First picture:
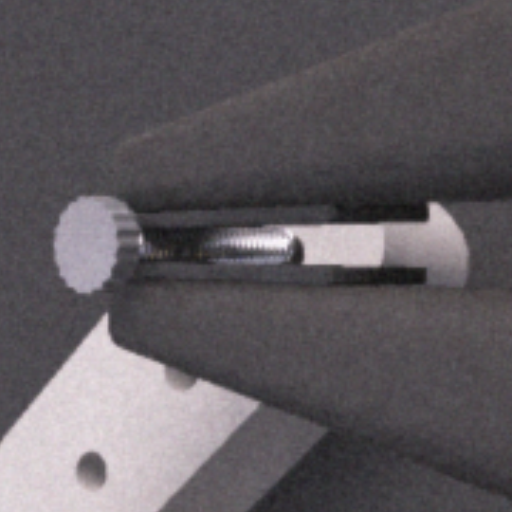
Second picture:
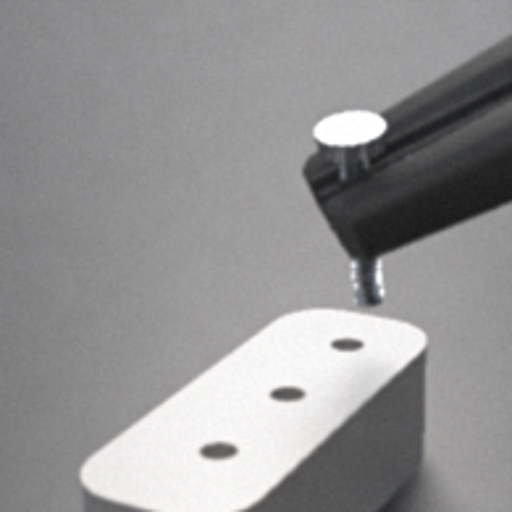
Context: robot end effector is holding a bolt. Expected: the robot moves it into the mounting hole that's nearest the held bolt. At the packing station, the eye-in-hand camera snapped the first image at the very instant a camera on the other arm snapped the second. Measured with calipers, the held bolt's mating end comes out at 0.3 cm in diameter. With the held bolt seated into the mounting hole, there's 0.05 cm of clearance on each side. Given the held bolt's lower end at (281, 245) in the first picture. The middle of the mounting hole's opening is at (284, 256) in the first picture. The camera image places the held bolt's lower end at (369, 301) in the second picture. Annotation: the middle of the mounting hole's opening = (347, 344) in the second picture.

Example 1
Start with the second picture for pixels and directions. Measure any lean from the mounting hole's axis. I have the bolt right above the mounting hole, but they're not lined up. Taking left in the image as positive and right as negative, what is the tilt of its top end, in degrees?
5.9°
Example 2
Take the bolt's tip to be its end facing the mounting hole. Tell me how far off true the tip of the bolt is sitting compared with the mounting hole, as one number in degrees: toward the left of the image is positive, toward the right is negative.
-5.9°
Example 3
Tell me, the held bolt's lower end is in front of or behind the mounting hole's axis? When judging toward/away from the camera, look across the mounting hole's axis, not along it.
behind
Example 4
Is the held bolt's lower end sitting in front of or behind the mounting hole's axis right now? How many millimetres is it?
1 mm behind
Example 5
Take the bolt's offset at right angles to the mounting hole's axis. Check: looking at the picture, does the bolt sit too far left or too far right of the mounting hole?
Too far right
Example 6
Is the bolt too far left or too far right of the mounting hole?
right
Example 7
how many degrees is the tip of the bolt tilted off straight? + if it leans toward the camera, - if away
-9.1°
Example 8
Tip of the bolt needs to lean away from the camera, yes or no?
No
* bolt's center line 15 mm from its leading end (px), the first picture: (146, 245)
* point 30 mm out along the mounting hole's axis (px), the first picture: (49, 207)
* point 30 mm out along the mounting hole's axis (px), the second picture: (346, 80)
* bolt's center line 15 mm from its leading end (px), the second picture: (355, 181)
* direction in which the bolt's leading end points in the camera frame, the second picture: [0.14, 0.86, 0.50]
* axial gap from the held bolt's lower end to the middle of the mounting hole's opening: 5 mm
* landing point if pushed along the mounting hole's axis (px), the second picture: (369, 340)
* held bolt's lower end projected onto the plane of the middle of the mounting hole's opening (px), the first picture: (312, 251)
